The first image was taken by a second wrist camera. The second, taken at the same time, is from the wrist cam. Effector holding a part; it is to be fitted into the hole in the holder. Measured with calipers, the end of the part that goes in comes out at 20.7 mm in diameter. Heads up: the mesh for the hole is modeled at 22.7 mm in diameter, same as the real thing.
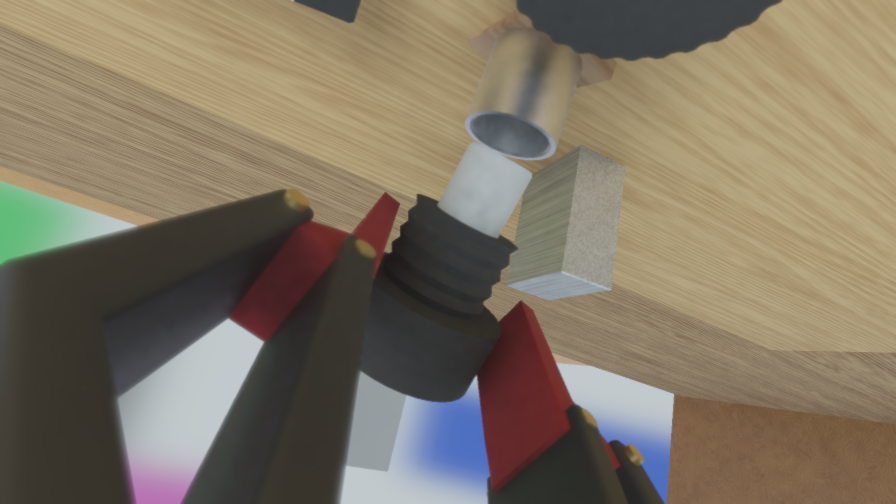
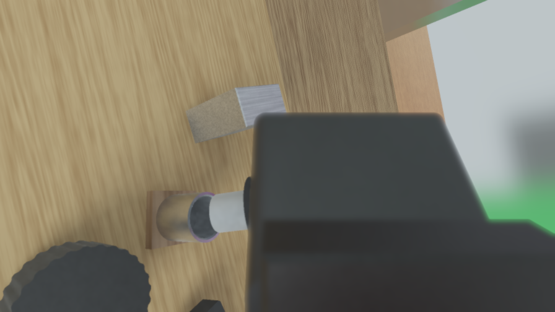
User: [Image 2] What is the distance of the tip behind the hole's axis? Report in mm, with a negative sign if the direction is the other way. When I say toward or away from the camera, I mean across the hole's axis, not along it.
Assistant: 1.9
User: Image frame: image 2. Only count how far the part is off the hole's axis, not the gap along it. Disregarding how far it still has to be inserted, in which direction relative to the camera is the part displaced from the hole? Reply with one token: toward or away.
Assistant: away
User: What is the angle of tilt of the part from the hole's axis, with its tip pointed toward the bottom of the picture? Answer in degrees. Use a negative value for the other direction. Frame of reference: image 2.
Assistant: 6
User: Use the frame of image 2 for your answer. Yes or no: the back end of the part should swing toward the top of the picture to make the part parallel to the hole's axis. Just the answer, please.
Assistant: no
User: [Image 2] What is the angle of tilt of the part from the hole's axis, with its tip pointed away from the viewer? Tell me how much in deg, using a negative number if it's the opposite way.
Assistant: -20
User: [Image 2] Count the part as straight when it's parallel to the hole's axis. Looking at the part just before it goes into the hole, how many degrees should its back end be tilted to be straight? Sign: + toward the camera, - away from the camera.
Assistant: +20°
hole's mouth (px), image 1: (509, 137)
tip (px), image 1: (502, 157)
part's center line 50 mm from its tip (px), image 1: (423, 302)
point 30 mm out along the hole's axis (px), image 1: (475, 233)
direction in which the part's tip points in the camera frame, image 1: [0.47, -0.87, -0.17]
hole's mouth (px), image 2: (207, 216)
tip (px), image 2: (217, 213)
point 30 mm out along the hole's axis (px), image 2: (250, 216)
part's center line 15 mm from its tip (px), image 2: (243, 209)
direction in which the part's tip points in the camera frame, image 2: [-0.97, 0.16, 0.19]
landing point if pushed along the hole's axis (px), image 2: (209, 213)
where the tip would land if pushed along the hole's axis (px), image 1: (508, 141)
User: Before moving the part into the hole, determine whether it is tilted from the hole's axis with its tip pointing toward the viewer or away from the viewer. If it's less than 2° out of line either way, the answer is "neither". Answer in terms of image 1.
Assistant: toward
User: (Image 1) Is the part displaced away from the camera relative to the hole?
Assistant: Yes
